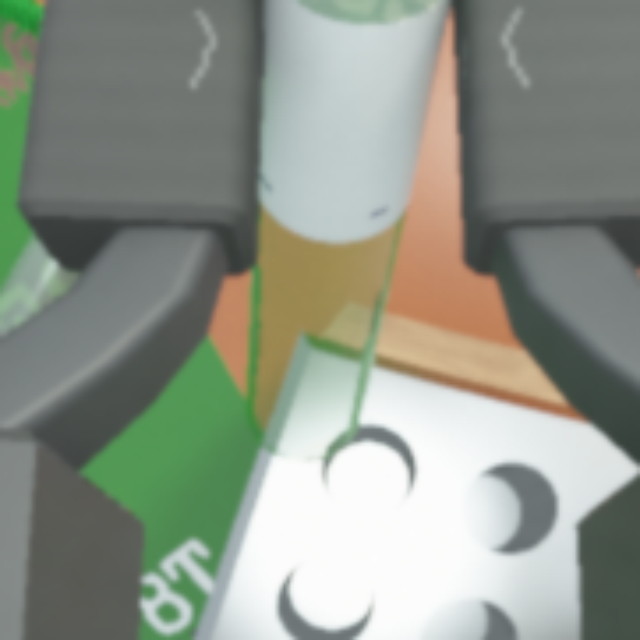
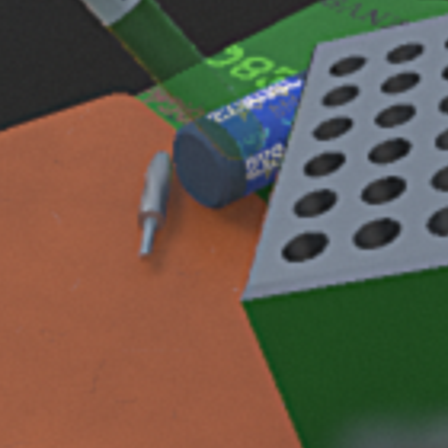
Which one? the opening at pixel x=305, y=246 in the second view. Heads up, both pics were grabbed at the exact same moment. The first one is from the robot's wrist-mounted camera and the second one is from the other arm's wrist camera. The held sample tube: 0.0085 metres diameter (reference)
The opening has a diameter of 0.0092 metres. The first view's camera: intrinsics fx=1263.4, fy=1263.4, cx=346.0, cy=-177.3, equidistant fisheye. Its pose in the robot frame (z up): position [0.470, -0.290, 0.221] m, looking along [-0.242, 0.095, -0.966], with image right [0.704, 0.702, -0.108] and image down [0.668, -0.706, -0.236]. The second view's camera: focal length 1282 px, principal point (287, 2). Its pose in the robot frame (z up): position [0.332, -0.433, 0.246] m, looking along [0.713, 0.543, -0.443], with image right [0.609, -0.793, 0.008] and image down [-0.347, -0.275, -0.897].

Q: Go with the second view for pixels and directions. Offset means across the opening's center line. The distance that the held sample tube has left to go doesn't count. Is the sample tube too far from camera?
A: No

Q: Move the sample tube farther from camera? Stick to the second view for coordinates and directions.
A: Yes

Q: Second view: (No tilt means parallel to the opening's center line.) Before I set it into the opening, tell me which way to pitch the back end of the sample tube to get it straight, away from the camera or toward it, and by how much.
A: Toward the camera by 7°

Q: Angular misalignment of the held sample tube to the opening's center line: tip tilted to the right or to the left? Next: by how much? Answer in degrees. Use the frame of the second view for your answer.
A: Right, 19°

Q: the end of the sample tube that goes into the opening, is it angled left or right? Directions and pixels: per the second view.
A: right
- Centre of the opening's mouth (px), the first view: (369, 469)
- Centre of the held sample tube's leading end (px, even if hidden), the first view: (300, 429)
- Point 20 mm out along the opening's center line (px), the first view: (371, 457)
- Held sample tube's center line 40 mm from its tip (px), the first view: (343, 105)
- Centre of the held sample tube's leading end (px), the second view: (254, 152)
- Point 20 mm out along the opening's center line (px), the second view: (269, 156)
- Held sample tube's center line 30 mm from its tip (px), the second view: (139, 24)
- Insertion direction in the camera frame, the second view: [0.32, 0.87, 0.37]
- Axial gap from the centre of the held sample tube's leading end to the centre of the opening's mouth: 25 mm
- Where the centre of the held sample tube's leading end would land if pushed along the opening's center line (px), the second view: (299, 266)
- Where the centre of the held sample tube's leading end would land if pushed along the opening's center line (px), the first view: (312, 449)

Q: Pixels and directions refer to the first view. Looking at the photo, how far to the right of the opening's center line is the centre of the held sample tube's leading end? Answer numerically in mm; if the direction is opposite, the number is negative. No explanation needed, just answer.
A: -5
